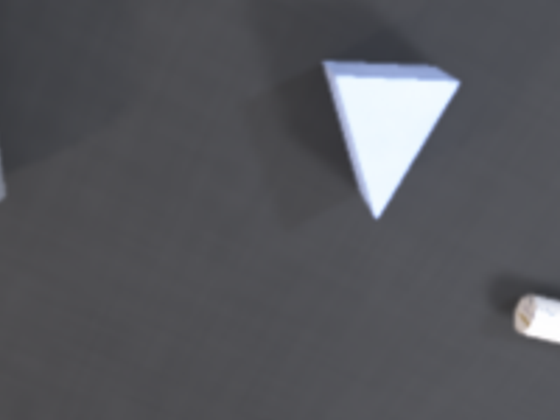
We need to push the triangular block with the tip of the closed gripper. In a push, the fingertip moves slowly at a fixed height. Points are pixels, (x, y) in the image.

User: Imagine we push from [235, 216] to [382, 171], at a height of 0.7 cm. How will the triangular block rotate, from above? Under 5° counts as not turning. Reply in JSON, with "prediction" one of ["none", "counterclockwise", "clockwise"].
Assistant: {"prediction": "counterclockwise"}
